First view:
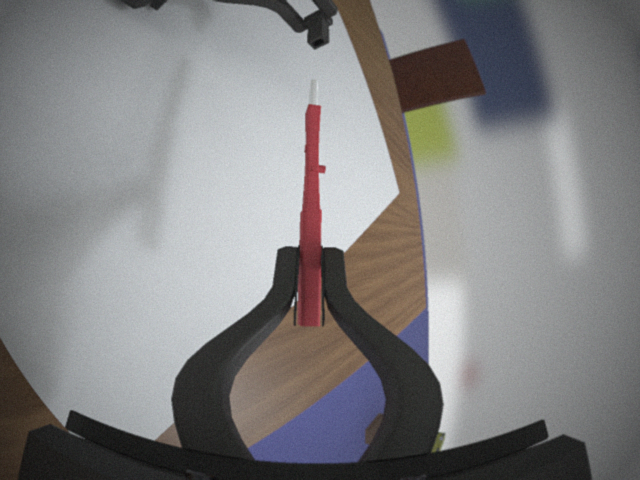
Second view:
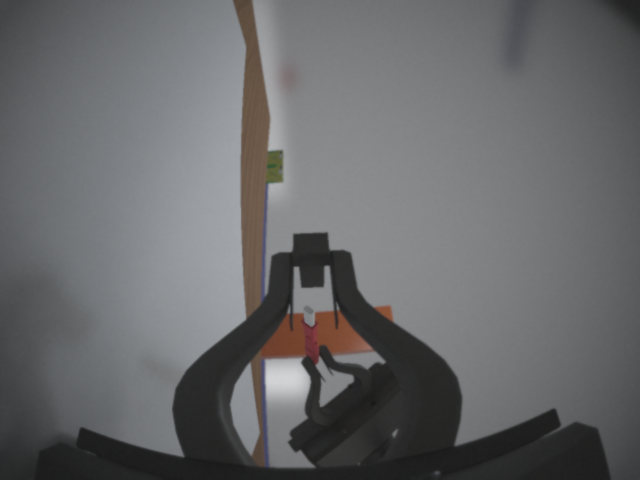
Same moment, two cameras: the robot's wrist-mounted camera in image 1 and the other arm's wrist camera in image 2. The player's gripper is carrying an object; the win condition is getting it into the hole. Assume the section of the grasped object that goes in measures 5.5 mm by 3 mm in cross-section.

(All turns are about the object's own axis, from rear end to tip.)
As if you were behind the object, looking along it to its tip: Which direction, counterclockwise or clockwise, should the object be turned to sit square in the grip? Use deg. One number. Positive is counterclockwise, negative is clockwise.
12
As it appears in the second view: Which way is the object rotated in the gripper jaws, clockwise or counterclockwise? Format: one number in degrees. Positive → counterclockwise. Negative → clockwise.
12
